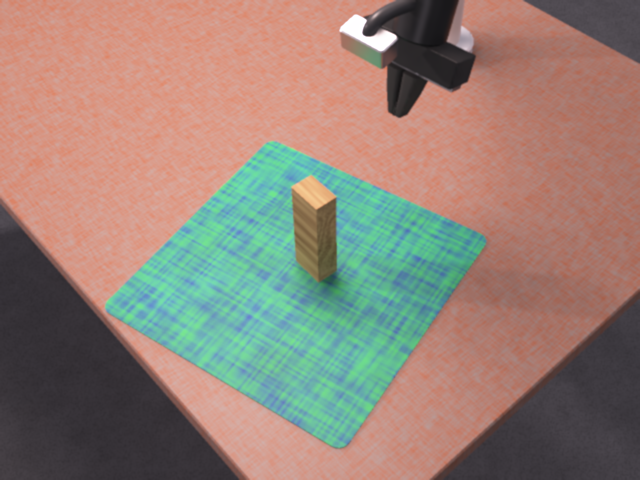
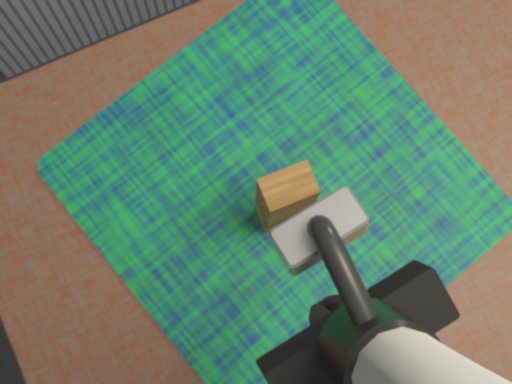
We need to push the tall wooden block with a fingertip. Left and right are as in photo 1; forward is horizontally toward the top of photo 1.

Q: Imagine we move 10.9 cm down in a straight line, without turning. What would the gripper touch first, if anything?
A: Nothing
